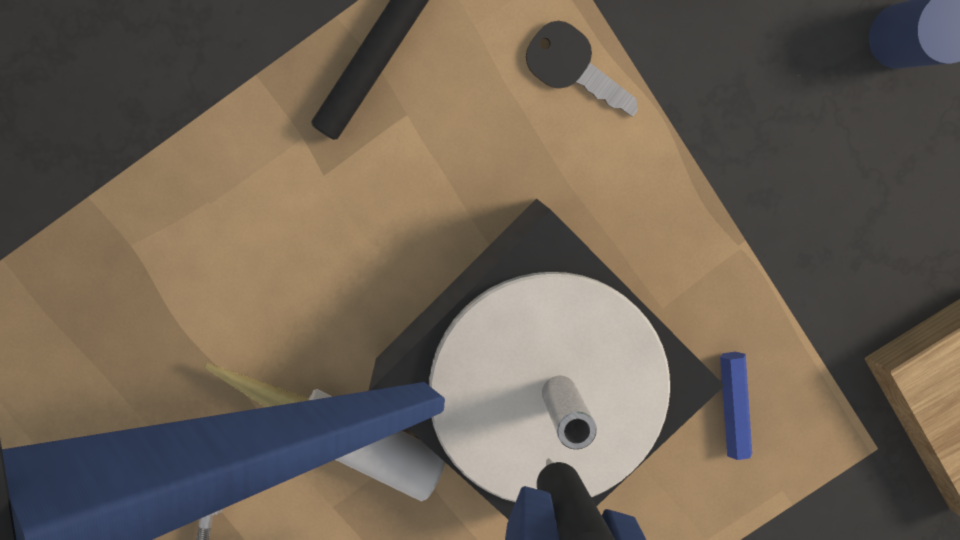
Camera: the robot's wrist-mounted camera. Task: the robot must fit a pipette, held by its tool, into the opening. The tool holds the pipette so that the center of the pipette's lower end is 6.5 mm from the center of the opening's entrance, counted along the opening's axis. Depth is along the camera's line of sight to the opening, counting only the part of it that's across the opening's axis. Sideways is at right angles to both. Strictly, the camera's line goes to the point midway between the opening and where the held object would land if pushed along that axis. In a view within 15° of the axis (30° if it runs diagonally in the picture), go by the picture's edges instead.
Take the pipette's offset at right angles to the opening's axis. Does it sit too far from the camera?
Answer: Yes.
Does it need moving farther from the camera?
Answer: No.
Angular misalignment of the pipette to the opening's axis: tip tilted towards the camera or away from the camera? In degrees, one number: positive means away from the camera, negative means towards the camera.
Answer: 12.6
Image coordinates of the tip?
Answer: (548, 460)
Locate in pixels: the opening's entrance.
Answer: (577, 431)
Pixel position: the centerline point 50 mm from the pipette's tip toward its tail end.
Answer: (567, 504)
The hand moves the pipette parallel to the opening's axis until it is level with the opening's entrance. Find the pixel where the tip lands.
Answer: (545, 451)
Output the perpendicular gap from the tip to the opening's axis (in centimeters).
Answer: 1.1 cm
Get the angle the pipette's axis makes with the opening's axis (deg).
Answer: 12.7°
